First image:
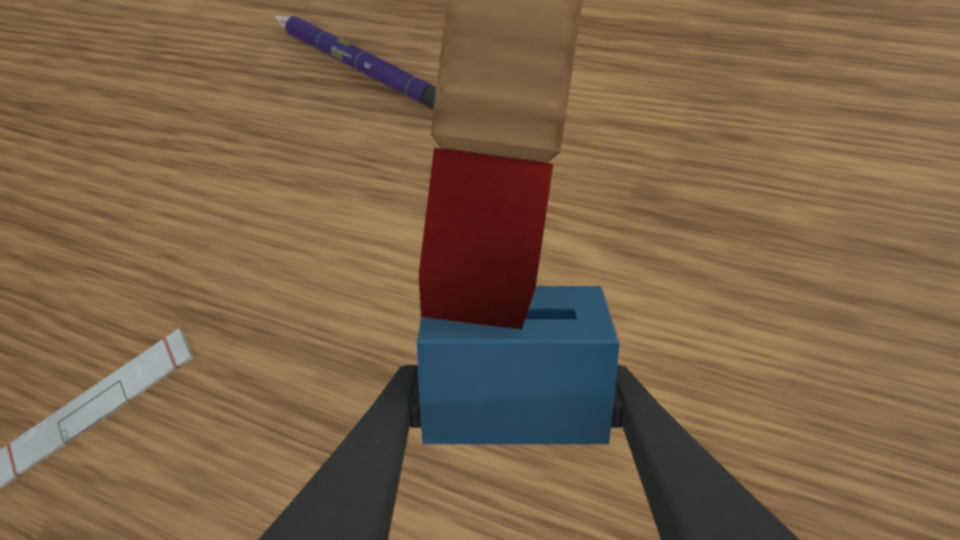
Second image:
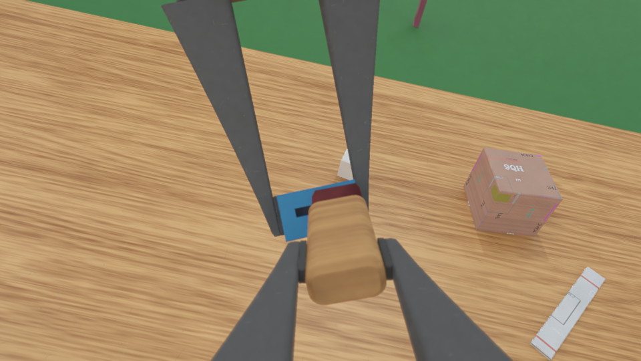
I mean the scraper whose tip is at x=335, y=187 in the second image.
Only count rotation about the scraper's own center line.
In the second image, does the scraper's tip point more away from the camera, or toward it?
away
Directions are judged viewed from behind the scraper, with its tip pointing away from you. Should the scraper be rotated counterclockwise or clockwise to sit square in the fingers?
clockwise
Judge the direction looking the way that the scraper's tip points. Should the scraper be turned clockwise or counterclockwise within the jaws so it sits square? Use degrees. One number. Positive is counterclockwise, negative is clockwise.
-9.1
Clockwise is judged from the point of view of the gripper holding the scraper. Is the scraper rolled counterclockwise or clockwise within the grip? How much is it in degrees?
9.1 deg counterclockwise
